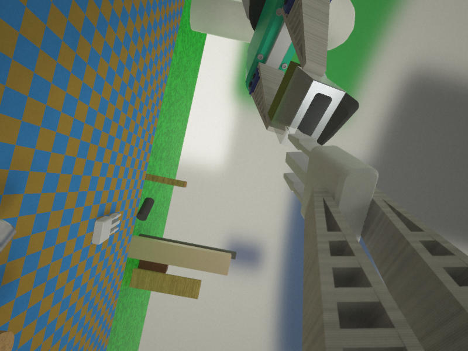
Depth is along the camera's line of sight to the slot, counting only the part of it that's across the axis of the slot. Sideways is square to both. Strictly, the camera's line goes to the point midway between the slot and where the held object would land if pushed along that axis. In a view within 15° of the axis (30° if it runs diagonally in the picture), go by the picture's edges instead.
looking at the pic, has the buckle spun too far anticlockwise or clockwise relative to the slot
anticlockwise
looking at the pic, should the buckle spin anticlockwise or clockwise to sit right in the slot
clockwise
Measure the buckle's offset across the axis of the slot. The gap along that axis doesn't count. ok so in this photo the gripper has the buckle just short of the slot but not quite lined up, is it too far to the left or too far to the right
too far to the left
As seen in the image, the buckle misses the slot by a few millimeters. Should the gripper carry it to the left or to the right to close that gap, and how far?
To the right, 15.2 mm
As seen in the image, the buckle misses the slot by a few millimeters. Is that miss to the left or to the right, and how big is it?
To the left, 15.2 mm
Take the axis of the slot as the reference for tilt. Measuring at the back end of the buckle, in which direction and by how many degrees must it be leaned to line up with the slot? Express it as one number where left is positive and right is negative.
+9°
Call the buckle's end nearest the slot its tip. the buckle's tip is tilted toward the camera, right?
no
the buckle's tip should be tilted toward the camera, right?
yes
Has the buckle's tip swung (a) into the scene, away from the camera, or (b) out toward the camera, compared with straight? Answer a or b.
a
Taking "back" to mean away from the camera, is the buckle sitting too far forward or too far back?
too far back
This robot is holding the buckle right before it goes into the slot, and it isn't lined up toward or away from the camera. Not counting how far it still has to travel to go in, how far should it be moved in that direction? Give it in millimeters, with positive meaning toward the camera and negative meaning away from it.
+4.0 mm
